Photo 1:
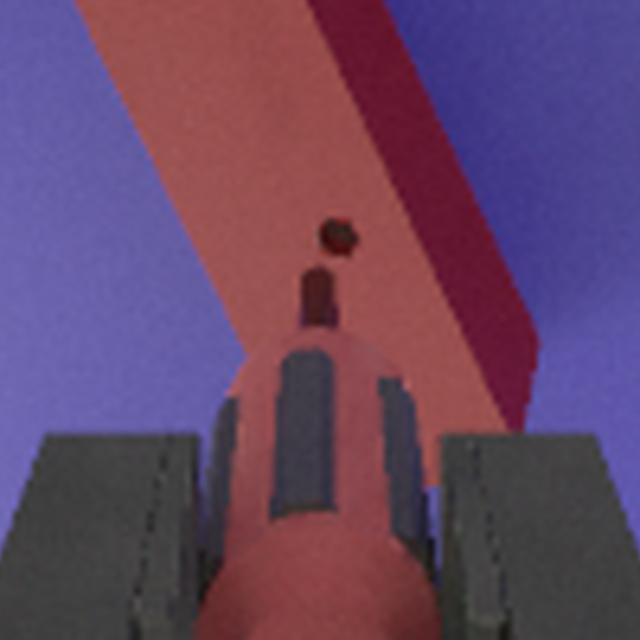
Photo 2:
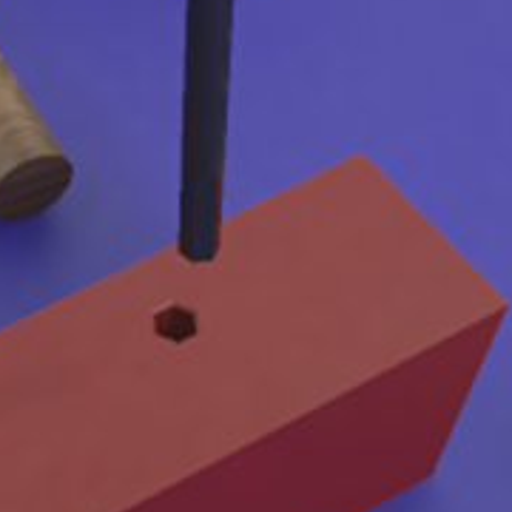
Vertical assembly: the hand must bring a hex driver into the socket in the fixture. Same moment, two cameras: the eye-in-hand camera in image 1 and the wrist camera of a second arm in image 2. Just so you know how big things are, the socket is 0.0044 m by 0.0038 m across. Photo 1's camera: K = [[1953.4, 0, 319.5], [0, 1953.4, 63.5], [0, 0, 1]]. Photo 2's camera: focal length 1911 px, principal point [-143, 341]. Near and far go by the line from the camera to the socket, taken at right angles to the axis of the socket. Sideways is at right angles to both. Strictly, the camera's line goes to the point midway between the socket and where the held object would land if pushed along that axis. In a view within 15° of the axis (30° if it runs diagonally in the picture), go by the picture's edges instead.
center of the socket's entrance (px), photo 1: [337, 238]
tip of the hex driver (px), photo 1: [319, 282]
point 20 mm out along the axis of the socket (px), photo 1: [299, 310]
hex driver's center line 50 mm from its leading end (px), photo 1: [318, 489]
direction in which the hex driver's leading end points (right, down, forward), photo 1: [0.00, -0.18, 0.98]
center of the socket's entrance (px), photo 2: [175, 321]
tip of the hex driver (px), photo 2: [198, 251]
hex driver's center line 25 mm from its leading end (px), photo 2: [209, 20]
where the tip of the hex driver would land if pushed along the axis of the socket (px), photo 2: [183, 320]
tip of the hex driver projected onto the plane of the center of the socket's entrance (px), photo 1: [338, 246]

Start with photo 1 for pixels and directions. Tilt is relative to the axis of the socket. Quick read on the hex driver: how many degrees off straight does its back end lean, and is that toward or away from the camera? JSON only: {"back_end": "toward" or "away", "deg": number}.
{"back_end": "toward", "deg": 8}

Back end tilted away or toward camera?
toward

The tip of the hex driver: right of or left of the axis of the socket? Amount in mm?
0 mm

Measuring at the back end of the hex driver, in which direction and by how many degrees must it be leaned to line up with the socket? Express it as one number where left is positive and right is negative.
+8°

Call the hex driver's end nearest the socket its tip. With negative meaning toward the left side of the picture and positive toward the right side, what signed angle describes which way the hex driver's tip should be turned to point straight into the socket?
+8°

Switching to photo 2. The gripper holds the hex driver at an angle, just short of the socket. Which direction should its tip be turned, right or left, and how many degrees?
Left, 7 degrees

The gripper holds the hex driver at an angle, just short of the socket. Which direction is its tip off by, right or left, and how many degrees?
Right, 7 degrees
